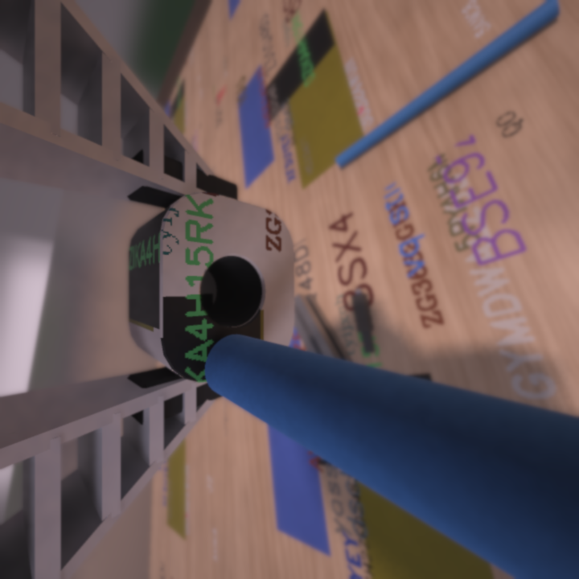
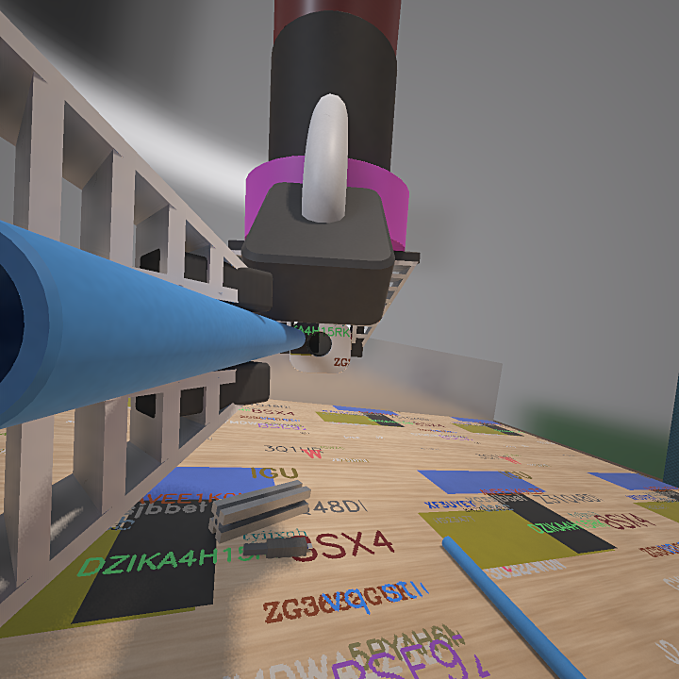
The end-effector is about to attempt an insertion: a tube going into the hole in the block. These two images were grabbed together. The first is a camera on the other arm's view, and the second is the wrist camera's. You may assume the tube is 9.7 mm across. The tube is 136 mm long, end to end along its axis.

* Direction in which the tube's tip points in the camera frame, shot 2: [-0.04, 0.00, 1.00]
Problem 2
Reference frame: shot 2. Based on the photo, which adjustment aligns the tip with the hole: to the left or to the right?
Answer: Right
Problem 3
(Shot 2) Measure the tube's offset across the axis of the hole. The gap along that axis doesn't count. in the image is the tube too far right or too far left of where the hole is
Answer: too far left
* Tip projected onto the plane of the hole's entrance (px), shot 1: (224, 360)
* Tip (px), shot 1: (233, 364)
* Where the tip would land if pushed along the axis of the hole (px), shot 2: (296, 338)
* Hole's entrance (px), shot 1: (235, 291)
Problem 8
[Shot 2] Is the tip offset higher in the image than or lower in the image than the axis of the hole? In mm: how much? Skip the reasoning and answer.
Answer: Higher, 2.7 mm
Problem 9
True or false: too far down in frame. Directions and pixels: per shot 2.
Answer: False
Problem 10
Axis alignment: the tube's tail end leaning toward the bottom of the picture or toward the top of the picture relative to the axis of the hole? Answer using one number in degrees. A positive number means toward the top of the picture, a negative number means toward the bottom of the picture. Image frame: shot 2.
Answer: 0
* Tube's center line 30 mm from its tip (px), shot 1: (437, 448)
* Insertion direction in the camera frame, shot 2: [-0.04, 0.01, 1.00]
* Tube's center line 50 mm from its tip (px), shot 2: (279, 337)
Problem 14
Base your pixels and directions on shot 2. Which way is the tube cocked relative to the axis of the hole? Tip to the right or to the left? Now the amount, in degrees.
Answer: 0°
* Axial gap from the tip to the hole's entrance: 2.6 mm
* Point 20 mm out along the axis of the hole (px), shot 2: (318, 344)
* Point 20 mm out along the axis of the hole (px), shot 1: (325, 292)
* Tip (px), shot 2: (295, 338)
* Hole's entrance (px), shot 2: (319, 344)
